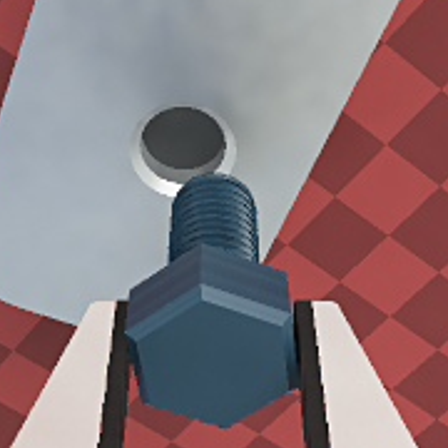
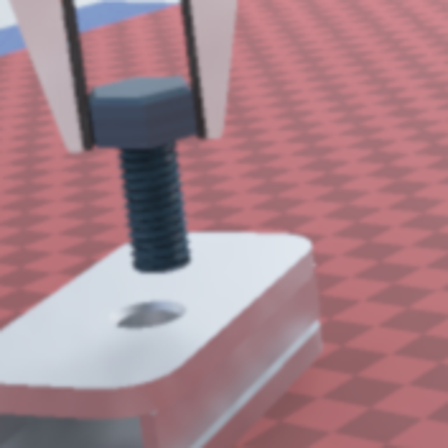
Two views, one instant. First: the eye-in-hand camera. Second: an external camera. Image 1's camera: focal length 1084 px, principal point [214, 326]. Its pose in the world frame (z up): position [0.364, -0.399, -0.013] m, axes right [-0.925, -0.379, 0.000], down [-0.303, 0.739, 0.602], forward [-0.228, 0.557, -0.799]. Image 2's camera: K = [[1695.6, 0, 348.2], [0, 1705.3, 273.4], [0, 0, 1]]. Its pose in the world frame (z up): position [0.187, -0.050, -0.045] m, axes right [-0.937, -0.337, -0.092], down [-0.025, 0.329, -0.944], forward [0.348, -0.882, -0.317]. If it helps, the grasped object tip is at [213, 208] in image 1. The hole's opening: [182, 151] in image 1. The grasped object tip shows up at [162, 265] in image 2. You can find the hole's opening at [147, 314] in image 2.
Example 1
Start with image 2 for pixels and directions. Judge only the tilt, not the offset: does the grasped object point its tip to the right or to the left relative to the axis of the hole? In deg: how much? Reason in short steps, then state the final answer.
Tip at [162, 265]
30 mm back along its center line: [142, 112]
If it were straight, that would be at [142, 112]
The difference has a component of 0.0 px to the left
At about 5.38 px/mm, that's 0.0 / 5.38 = 0.0 mm
Its back end leans asin(0.0 / 30) = 0° that way
Answer: 0°
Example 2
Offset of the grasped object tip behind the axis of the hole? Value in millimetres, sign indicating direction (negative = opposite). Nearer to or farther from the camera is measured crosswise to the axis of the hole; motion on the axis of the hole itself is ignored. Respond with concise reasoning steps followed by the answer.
Image 2: tip at [162, 265], hole at [147, 314]
Image 1: tip at [213, 208], hole at [182, 151]
Let g be the gap along the axis, d the offset away from image 2's camera, and s the offset to the right in image 2
s ≈ 4.2 mm
In image 2 it looks 9.0 mm out along the axis: 0.95 g + 0.33 d = 9.0
In image 1 it looks 7.6 mm out along the axis: 0.47 g - 0.87 d - 0.15 s = 7.6
Solving: g = 10.7 mm, d = -3.7 mm
Answer: -3.7
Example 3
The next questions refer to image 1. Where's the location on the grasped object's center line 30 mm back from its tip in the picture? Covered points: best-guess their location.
[213, 340]
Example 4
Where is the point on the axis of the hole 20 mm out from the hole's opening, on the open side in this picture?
[179, 223]
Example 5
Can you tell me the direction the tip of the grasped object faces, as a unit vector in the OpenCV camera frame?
[0.00, -0.60, 0.80]
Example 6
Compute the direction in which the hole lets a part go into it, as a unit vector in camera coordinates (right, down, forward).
[0.00, -0.60, 0.80]
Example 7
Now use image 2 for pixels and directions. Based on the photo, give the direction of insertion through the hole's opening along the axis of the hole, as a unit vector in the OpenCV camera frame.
[0.09, 0.94, 0.32]
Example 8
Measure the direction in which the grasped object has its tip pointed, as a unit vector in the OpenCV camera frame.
[0.09, 0.94, 0.32]
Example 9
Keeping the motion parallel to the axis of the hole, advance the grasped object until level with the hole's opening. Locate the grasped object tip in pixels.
[169, 317]
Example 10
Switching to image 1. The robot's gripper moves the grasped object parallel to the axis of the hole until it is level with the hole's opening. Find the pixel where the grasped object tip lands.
[213, 170]
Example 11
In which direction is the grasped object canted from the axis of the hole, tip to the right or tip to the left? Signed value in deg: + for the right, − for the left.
0
